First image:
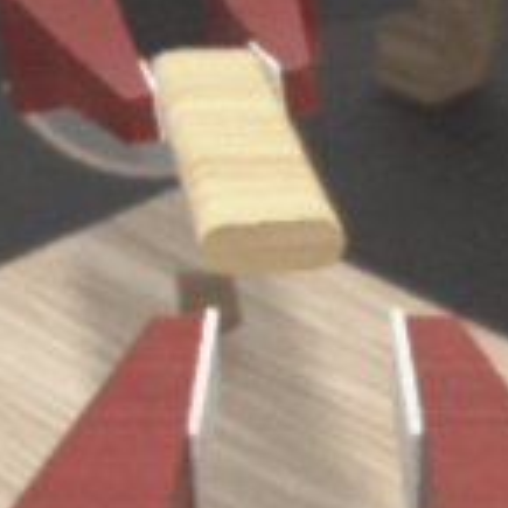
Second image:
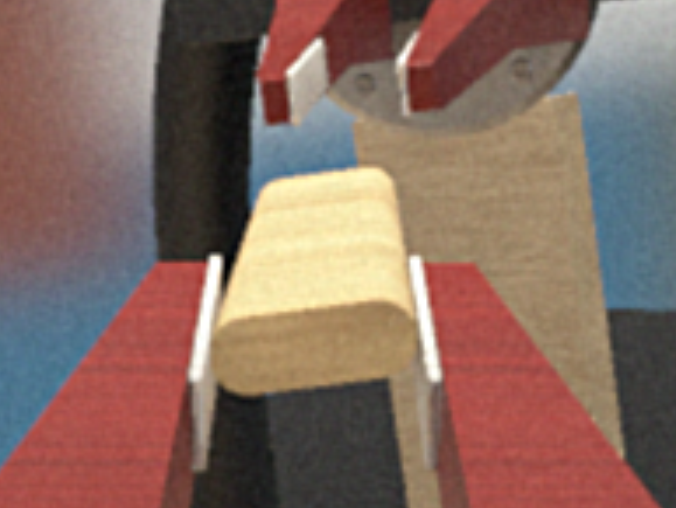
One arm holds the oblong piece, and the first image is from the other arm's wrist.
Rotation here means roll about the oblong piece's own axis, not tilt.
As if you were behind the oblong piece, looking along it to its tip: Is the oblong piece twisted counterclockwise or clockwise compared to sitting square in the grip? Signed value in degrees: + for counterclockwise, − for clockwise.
8

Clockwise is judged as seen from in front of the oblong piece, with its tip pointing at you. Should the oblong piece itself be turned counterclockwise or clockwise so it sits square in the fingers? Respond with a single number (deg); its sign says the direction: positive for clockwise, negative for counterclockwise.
-8

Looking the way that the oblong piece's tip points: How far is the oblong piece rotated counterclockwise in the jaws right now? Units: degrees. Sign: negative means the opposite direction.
8

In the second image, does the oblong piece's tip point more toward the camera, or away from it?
away

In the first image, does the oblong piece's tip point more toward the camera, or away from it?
toward

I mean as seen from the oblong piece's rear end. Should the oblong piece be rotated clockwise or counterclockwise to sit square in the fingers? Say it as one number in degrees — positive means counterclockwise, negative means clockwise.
-8
